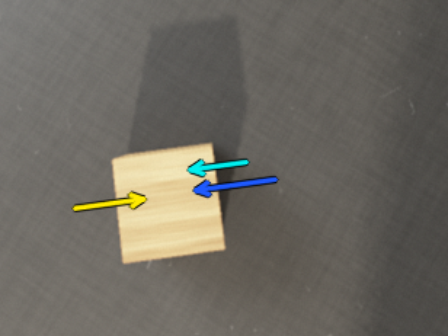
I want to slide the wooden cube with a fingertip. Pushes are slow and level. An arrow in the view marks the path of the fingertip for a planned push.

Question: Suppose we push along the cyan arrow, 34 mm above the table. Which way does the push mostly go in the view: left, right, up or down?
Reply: left

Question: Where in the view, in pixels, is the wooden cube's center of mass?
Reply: [171, 197]

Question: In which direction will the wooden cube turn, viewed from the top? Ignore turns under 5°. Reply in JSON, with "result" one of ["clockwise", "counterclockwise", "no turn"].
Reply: {"result": "counterclockwise"}
